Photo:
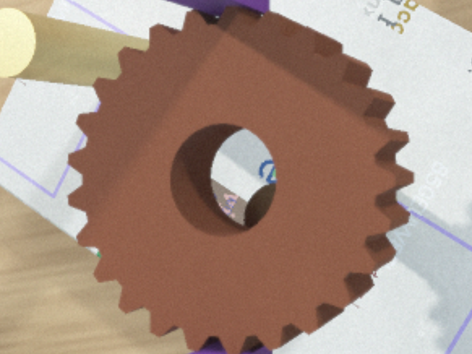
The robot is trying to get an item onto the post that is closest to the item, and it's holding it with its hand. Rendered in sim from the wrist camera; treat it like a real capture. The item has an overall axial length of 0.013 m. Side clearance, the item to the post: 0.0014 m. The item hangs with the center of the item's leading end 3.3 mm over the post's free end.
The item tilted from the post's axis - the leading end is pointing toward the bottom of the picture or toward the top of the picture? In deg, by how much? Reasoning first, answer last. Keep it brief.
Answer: Leading end at (258, 177)
10 mm back along its center line: (231, 179)
If it were straight, that would be at (225, 179)
The difference has a component of 0.7 px toward the bottom of the picture
At about 8.54 px/mm, that's 0.7 / 8.54 = 0.1 mm
Its tail end leans asin(0.1 / 10) = 1° that way, so its leading end points toward the top of the picture
=> 1 deg up

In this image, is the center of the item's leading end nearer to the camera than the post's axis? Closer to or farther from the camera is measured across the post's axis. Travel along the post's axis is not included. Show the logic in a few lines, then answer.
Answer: Leading end at (258, 177), post at (279, 221)
Gap along the axis ≈ 3.3 mm
Pushed straight on, it lands at (268, 176)
Its miss has a component of 5.3 px further from the camera
Scale that way ≈ 7.12 px/mm
Offset = 5.3 / 7.12 = 0.7 mm
=> No

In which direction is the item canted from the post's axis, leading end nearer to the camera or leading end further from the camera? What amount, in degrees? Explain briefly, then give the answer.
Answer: If it were straight, the item would be seen about 23° from end-on
It's seen about 19° from end-on
Its tail end leans 23 - 19 = 4° nearer to the camera, so its leading end points further from the camera
=> 4 deg further
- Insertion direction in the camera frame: [0.35, 0.01, 0.94]
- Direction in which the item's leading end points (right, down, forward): [0.28, 0.01, 0.96]
